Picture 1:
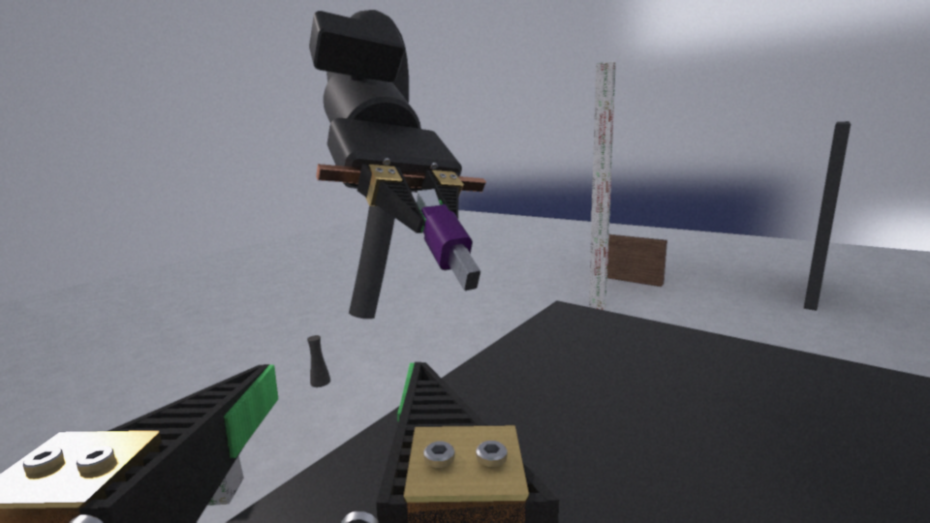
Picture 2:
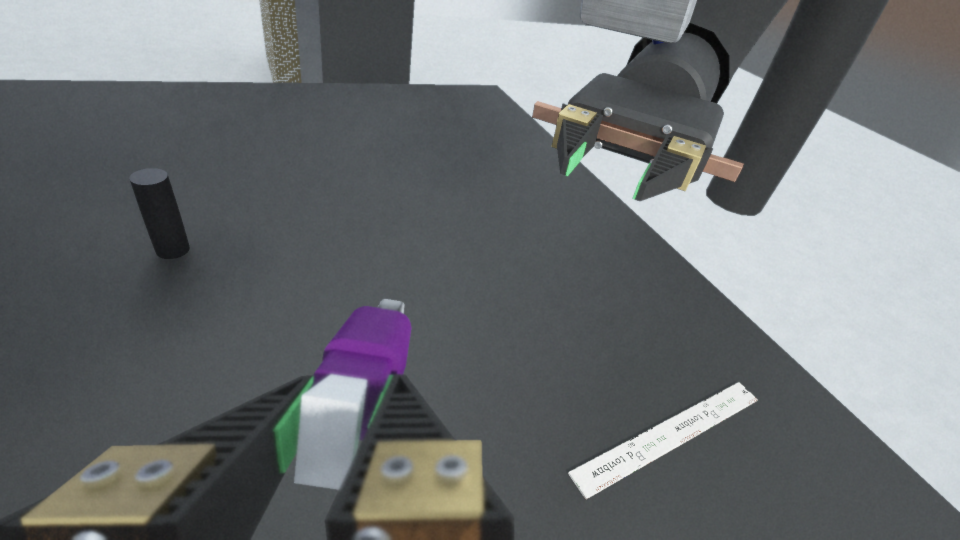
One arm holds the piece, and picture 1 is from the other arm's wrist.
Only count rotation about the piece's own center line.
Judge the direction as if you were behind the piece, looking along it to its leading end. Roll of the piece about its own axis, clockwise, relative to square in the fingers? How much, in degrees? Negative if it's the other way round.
11
